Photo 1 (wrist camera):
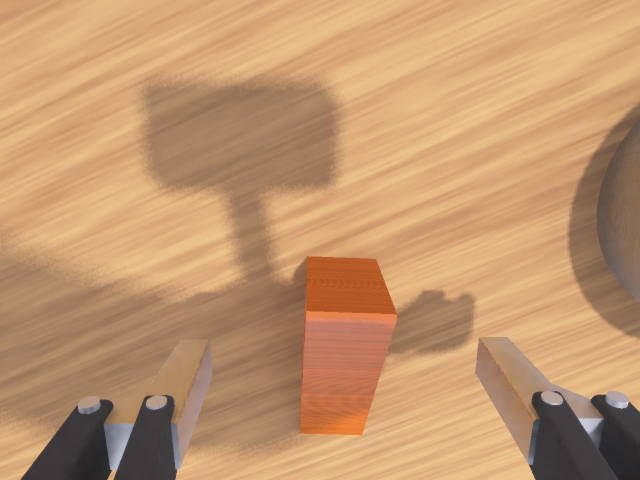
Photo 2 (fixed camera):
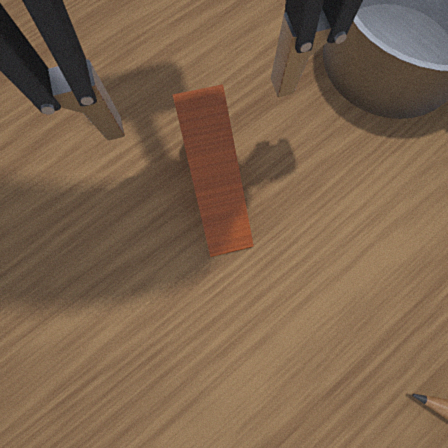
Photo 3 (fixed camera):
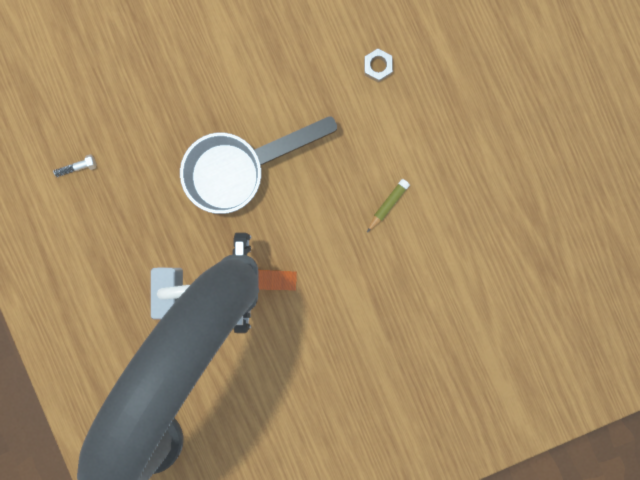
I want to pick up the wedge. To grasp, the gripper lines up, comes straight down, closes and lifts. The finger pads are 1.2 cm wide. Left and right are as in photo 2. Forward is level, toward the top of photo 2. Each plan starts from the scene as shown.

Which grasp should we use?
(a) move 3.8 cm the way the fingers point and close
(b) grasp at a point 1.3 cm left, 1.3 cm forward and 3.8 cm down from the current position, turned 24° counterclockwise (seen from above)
(a)

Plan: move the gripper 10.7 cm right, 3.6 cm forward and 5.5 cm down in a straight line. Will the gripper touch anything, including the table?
Yes.

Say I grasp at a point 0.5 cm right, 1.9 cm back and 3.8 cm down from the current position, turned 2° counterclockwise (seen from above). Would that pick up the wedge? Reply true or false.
true

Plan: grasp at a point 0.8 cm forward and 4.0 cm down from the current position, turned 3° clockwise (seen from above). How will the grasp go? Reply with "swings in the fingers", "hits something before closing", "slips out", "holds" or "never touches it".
holds

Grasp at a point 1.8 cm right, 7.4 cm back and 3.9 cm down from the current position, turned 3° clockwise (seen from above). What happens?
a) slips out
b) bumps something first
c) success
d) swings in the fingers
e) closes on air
e

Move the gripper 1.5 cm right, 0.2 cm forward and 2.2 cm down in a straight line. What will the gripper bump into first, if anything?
Nothing

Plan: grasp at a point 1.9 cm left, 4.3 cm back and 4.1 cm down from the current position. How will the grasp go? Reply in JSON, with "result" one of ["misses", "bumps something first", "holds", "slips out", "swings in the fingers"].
{"result": "bumps something first"}

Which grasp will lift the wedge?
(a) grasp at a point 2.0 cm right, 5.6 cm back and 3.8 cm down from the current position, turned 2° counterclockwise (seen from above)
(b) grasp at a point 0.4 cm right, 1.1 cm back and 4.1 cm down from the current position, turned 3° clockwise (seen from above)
(b)

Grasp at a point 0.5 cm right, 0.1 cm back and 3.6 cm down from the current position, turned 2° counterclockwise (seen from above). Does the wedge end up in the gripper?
Yes

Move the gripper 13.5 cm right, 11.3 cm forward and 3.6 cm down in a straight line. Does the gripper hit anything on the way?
Yes
